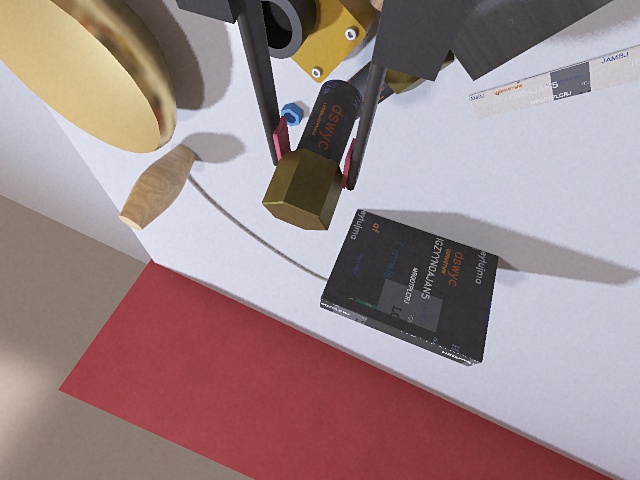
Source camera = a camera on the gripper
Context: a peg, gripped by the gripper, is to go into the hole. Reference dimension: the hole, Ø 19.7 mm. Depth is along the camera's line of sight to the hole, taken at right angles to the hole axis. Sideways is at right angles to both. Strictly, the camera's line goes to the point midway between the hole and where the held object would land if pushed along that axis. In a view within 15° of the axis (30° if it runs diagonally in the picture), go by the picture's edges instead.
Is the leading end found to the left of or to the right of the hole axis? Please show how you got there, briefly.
Leading end at [341, 94], hole at [271, 26]
Gap along the axis ≈ 9.0 mm
Pushed straight in, it lands at [348, 82]
Its miss has a component of 96.0 px right
Scale that way ≈ 2.39 px/mm
Offset = 96.0 / 2.39 = 40.2 mm
Final answer: Right
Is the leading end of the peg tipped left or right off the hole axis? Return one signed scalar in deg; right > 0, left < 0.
-9
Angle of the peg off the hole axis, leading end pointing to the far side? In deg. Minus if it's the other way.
-10
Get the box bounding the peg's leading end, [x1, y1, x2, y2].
[323, 79, 360, 107]
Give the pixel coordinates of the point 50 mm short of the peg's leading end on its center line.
[304, 193]
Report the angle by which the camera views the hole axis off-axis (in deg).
40 degrees
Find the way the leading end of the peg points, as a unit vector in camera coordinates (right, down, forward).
[0.33, -0.91, 0.24]
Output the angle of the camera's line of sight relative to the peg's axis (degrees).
53 degrees
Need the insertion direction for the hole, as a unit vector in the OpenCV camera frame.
[0.38, -0.81, 0.44]
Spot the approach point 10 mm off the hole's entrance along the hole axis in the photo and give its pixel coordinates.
[261, 38]
